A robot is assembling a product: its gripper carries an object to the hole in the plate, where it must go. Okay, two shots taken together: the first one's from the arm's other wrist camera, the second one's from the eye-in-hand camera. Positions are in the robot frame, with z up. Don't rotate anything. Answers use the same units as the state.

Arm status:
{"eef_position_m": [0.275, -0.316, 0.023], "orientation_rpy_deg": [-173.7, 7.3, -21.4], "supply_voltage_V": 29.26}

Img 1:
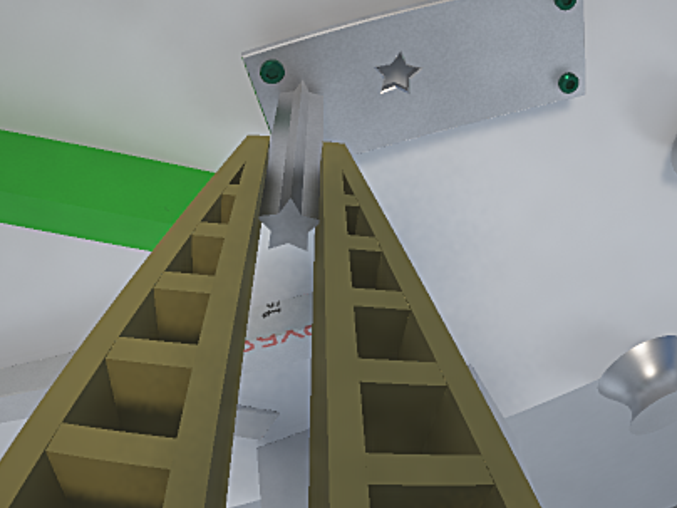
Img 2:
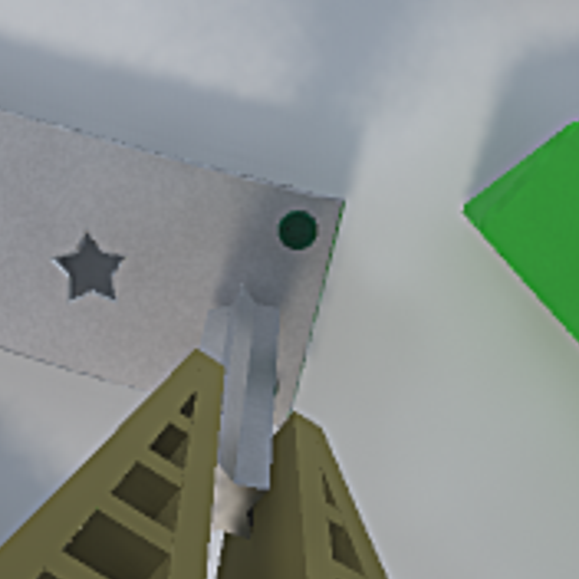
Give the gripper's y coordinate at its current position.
-0.316
